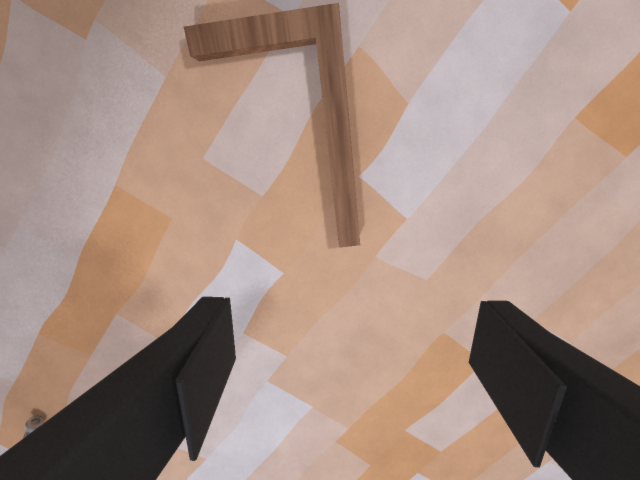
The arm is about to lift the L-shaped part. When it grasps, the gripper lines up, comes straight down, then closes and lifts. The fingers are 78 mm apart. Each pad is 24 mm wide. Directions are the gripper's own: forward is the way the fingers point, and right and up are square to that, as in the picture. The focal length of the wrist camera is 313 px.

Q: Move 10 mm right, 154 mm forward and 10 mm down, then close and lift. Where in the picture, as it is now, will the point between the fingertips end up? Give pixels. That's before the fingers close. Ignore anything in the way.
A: (348, 225)

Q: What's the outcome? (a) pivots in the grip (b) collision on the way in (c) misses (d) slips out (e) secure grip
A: c

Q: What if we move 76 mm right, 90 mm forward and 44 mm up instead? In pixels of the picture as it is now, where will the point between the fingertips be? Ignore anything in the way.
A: (481, 166)

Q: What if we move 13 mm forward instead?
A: (350, 308)
